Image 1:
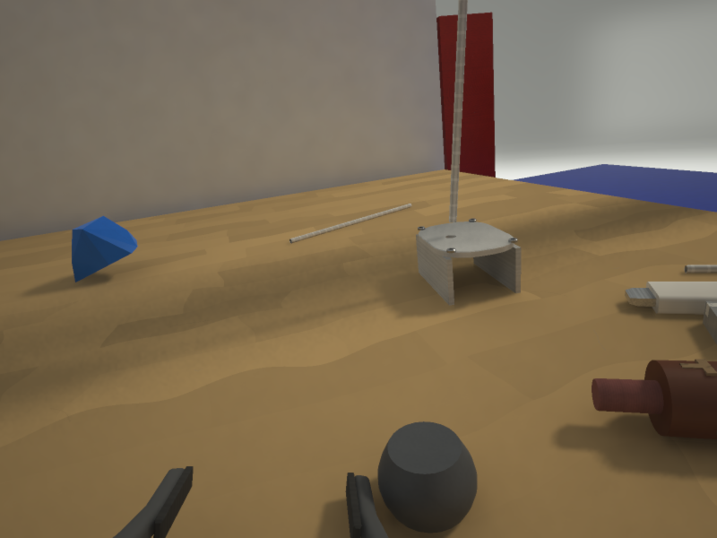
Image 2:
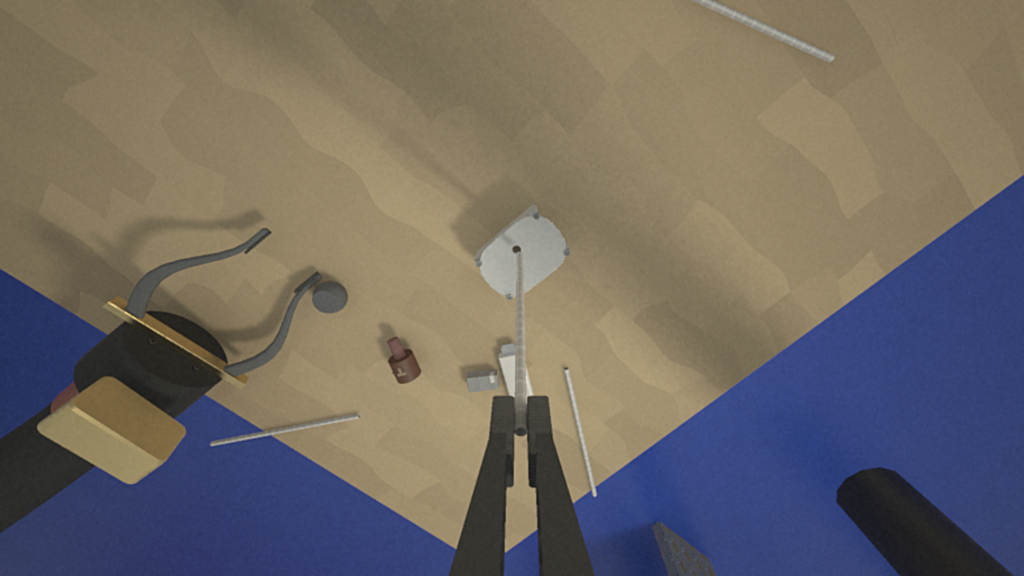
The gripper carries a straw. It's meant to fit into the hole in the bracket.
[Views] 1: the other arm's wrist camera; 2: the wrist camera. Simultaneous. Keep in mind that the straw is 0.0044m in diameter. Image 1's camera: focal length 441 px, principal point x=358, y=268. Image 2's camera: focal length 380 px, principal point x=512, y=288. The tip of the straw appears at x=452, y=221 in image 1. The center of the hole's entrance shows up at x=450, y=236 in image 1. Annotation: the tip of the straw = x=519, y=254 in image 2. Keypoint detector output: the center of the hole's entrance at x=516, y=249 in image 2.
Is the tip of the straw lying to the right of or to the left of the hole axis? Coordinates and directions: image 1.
Right
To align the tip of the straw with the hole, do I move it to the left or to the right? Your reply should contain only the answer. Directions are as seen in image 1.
Left
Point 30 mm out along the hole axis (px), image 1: x=447, y=186
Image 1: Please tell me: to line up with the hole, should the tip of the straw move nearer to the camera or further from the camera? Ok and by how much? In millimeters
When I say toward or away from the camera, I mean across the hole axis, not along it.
1.8 mm nearer
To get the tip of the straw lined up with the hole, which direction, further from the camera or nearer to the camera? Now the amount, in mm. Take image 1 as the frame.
1.8 mm nearer
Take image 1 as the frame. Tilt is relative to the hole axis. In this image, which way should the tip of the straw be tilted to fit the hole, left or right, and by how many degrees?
Right, 5 degrees
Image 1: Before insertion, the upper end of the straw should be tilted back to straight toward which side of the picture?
Left
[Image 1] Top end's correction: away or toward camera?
away
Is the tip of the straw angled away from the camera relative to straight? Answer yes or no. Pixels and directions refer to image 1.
yes
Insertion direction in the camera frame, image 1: [0.12, 0.94, 0.32]
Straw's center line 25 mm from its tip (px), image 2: x=519, y=268
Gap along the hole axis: 8.7 mm
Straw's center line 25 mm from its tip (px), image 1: x=454, y=179
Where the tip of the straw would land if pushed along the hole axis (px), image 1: x=453, y=235
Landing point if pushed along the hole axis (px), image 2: x=519, y=251
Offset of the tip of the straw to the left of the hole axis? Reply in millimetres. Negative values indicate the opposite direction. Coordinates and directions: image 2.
-2.3
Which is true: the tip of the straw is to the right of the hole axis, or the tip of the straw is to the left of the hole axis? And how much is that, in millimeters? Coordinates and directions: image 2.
2.3 mm right
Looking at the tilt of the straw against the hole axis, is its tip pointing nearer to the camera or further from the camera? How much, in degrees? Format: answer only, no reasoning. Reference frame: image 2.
6° nearer
